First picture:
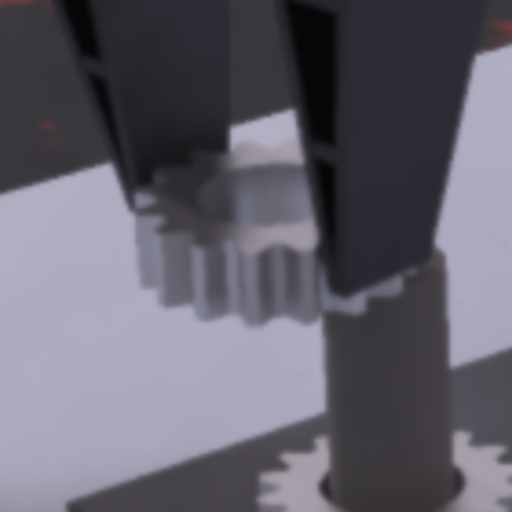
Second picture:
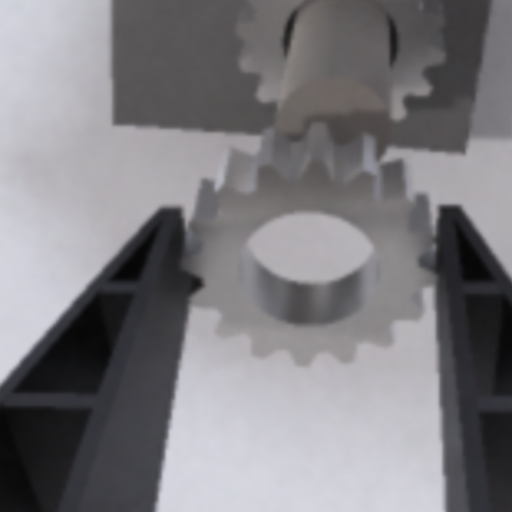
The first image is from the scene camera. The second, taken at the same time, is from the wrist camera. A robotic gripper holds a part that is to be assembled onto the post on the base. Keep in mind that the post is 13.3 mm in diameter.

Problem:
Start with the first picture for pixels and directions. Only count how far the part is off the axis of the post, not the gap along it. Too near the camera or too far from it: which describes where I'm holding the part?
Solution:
Too near the camera.

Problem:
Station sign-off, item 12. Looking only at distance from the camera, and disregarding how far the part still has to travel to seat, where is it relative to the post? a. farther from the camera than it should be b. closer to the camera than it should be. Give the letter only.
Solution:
b

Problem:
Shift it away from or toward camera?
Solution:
Away

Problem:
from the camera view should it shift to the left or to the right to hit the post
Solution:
to the right

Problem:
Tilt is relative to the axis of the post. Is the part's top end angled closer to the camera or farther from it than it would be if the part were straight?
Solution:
It's angled closer to the camera.
